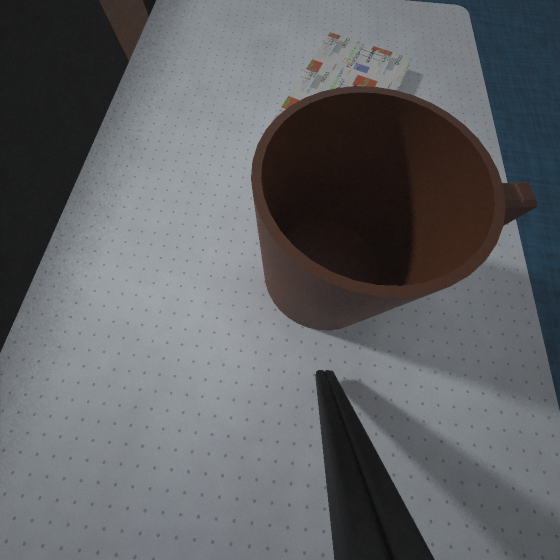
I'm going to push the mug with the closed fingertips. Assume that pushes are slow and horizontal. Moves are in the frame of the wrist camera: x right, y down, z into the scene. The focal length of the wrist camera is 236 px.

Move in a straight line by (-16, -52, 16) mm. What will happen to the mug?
It slides, and turns clockwise by about 20° (seen from above).

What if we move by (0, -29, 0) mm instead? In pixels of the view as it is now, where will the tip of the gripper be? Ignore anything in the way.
(324, 326)
